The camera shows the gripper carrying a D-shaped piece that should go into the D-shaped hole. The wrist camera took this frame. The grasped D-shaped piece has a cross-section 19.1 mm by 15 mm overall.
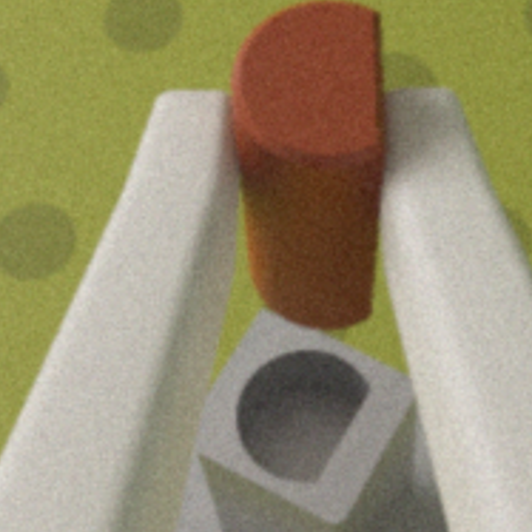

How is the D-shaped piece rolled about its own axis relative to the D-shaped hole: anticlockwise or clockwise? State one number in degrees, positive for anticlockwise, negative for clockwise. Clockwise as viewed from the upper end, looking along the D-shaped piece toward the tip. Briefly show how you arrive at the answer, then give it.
Across its tip, its midline runs from (272, 262) to (378, 261)
Matched to the D-shaped hole, that would run from (280, 237) to (372, 285)
So it's rolled about 30° anticlockwise
Answer: 30

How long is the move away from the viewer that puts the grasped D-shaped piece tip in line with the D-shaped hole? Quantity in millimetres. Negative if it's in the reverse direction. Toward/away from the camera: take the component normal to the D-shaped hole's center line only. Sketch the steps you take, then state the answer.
Tip at (325, 261), D-shaped hole at (306, 414)
Gap along the axis ≈ 47.7 mm
Pushed straight in, it lands at (337, 404)
Its miss has a component of 7.2 px away from the viewer
Scale that way ≈ 6.21 px/mm
Offset = 7.2 / 6.21 = 1.2 mm
Answer: -1.2

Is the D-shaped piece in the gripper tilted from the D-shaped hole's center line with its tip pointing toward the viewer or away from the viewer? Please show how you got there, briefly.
If it were straight, the D-shaped piece would be seen about 27° from end-on
It's seen about 24° from end-on
Its upper end leans 27 - 24 = 3° toward the viewer, so its tip points away from the viewer
Answer: Away

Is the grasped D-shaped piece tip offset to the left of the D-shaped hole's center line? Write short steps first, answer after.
Tip at (325, 261), D-shaped hole at (306, 414)
Gap along the axis ≈ 47.7 mm
Pushed straight in, it lands at (337, 404)
Its miss has a component of 31.6 px to the right
Scale that way ≈ 6.63 px/mm
Offset = 31.6 / 6.63 = 4.8 mm
Answer: No

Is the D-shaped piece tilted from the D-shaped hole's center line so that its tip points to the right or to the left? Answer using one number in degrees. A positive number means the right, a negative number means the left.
-2

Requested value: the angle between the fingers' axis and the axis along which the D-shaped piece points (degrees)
61°
